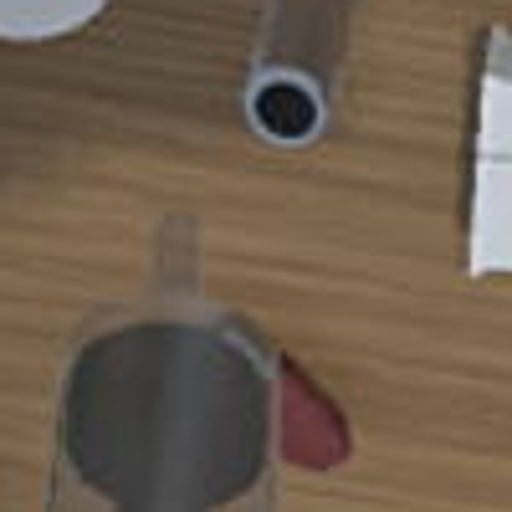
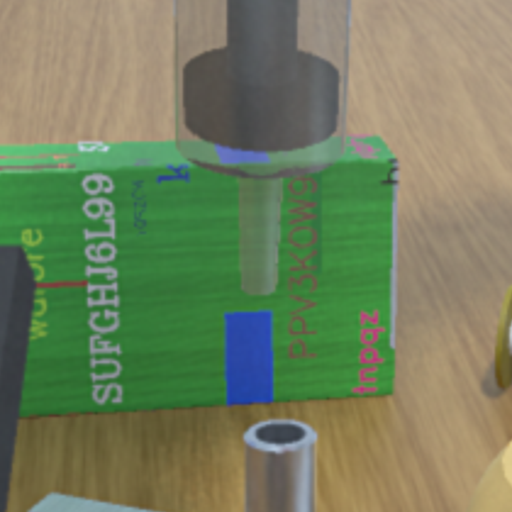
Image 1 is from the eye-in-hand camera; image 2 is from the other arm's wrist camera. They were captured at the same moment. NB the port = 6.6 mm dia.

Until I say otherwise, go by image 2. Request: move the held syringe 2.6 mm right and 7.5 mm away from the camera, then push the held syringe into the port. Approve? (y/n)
No. That move goes the wrong way. Tilt the held syringe's back end 9° away from the camera, pivoting on its tip. Shift the held syringe 2.6 mm right and 7.5 mm toward the camera. Then guide it straight in.
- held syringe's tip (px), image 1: (179, 226)
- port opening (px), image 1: (285, 110)
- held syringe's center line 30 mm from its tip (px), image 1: (165, 457)
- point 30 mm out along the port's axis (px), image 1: (232, 318)
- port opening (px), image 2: (280, 433)
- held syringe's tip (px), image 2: (258, 287)
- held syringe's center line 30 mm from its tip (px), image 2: (262, 63)
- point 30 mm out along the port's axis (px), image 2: (278, 205)
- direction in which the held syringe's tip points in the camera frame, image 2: [-0.08, 0.85, 0.51]
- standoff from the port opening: 16.9 mm
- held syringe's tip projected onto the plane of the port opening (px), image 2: (260, 409)
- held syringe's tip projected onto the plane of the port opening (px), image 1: (211, 115)

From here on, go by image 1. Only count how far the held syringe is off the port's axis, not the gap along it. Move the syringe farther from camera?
No
